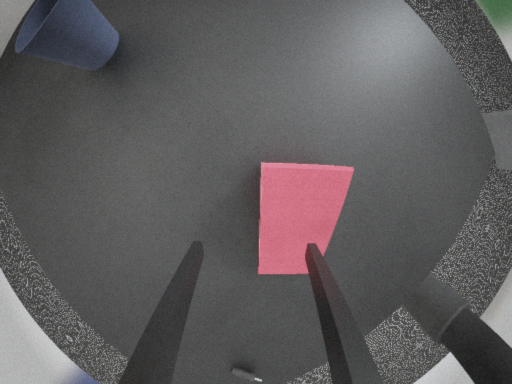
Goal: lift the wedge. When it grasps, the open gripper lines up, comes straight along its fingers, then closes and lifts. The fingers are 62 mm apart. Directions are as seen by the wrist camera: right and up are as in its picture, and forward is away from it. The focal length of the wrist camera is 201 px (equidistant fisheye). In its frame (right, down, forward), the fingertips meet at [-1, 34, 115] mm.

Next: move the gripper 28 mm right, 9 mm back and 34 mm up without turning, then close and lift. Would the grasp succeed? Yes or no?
Yes

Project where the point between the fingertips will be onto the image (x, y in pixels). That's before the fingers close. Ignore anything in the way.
[307, 192]

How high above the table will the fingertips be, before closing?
37 mm
